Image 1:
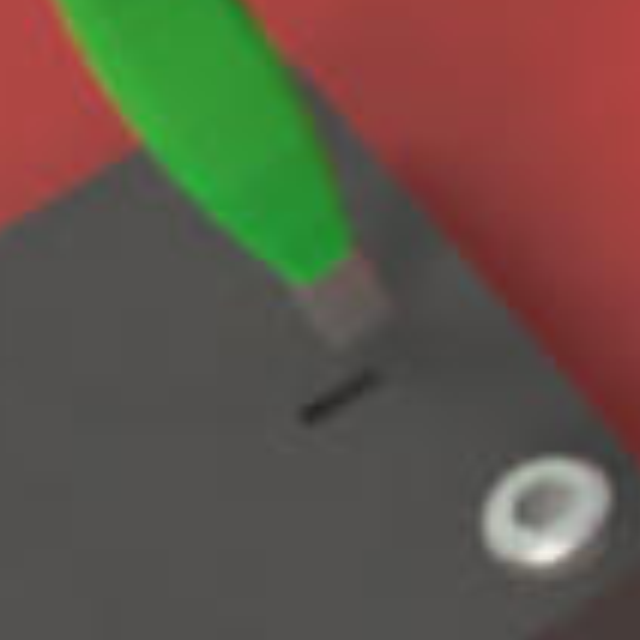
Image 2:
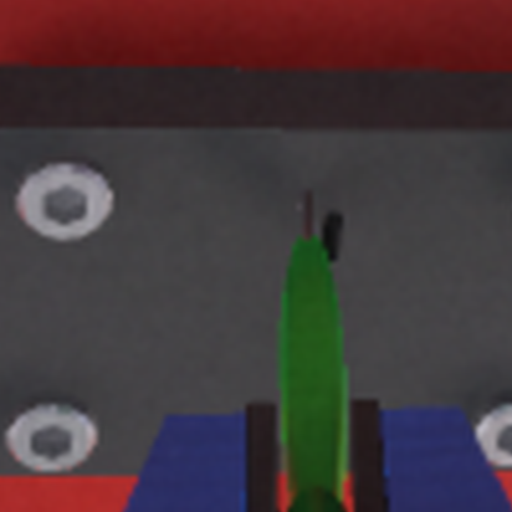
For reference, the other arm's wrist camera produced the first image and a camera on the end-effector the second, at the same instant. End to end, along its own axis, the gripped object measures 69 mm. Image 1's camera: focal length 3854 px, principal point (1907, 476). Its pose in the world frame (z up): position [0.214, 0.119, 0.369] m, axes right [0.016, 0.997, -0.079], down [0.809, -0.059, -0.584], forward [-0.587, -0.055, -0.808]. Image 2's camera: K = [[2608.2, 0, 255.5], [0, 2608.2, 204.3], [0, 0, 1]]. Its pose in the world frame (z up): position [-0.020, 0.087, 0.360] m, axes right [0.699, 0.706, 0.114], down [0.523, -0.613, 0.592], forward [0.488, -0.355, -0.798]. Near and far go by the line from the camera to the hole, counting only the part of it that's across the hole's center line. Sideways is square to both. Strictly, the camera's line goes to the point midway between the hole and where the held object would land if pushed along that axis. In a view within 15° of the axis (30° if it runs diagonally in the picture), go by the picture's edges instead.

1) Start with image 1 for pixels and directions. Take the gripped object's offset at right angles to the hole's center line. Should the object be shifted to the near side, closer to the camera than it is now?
Yes
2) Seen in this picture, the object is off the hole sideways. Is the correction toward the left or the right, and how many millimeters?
Toward the left, 3.2 mm
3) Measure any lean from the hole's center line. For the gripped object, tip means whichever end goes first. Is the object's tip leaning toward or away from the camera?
It's leaning toward the camera.
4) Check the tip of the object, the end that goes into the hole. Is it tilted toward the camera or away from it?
Toward the camera
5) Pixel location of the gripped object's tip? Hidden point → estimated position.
(365, 326)
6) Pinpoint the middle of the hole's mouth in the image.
(340, 395)
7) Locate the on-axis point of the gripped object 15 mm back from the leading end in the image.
(238, 137)
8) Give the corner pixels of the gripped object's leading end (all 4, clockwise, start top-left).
(330, 346), (392, 300), (400, 307), (338, 353)
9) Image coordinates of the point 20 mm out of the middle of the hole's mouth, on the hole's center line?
(183, 163)
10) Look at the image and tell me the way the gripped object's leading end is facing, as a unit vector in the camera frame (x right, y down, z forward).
[0.15, 0.64, 0.75]
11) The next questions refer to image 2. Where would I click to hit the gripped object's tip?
(307, 211)
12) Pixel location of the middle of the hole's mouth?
(331, 238)
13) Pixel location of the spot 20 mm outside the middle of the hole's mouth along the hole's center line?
(370, 411)
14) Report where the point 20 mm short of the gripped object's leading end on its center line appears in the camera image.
(312, 385)
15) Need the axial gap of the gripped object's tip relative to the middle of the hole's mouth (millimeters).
1.1
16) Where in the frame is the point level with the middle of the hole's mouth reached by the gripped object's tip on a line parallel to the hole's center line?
(305, 203)
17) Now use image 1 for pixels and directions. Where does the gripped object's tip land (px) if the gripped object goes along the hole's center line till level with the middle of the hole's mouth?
(373, 338)
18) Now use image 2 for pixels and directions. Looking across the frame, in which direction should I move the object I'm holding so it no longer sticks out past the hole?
To the right.
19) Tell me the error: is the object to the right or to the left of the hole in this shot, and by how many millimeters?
To the left, 1.3 millimeters
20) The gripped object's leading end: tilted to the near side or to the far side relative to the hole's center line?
far side
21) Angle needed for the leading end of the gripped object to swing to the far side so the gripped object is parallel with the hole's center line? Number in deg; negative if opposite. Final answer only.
-2
